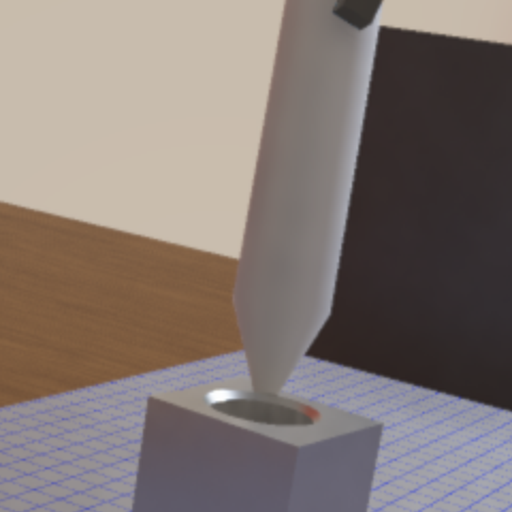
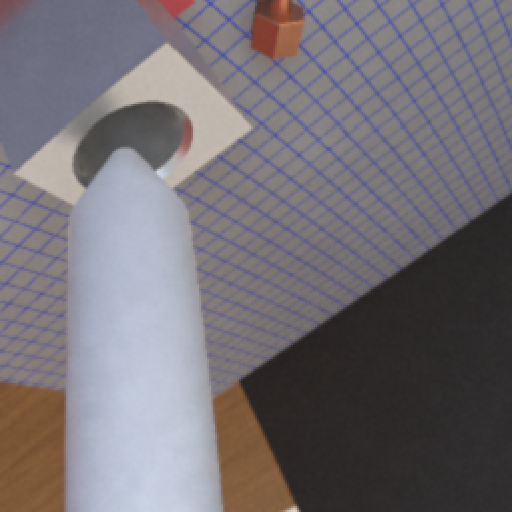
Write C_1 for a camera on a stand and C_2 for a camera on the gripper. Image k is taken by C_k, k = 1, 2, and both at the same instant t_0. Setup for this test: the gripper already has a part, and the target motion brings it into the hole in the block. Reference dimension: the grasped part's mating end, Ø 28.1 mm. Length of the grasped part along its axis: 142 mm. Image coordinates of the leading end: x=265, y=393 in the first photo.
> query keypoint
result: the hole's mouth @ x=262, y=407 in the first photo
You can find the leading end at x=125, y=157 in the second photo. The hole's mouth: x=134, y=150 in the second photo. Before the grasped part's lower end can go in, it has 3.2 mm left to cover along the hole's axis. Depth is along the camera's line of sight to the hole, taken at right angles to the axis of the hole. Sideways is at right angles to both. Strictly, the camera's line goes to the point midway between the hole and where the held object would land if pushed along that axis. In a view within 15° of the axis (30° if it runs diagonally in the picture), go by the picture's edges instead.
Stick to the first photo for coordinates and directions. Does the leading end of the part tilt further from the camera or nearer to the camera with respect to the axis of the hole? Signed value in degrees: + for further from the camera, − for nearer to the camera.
-20

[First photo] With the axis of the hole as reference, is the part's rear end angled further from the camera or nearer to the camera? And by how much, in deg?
further, 20°

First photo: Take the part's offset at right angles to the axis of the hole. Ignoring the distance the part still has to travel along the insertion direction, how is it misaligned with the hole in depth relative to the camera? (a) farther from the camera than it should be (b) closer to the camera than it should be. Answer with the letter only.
a

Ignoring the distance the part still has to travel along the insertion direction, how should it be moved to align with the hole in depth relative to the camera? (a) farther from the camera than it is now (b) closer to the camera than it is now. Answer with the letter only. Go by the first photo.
b

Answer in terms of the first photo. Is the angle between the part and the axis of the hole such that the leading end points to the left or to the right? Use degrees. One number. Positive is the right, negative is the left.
0
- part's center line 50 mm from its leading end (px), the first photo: x=295, y=222
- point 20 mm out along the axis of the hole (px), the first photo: x=274, y=338
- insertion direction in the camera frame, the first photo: [-0.15, 0.95, 0.27]
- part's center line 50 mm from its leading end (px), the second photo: x=133, y=305
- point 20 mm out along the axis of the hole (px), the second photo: x=163, y=204
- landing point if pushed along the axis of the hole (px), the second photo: x=120, y=149
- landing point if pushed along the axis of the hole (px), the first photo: x=263, y=404

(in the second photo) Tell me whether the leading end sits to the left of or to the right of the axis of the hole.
left
